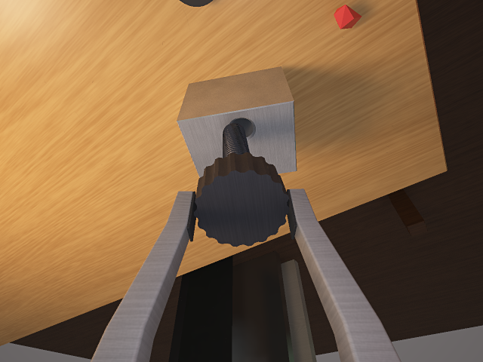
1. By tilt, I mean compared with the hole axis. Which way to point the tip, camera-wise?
Toward the camera.

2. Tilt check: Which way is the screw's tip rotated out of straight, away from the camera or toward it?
The tip is rotated 12° away from the camera.

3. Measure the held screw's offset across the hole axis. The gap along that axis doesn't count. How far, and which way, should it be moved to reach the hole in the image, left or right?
7.0 mm right

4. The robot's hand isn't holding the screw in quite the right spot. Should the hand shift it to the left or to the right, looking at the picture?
It should shift it to the right.

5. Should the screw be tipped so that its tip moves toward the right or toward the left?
Its tip should move toward the right.

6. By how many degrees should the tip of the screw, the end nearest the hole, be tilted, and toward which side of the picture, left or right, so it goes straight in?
3° to the right
